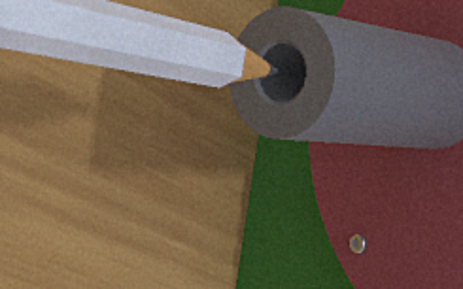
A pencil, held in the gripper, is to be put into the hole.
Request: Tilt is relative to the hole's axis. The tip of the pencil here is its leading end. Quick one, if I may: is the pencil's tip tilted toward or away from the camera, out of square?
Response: Away
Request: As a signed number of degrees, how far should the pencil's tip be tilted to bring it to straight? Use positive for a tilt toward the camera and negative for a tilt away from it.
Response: +6°
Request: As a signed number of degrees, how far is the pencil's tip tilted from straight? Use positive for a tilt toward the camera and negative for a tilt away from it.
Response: -6°
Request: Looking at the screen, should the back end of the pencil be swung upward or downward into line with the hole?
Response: downward
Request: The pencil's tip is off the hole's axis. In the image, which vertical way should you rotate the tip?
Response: Up
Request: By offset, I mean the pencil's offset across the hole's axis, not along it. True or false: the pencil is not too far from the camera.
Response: False
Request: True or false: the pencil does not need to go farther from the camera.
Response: True
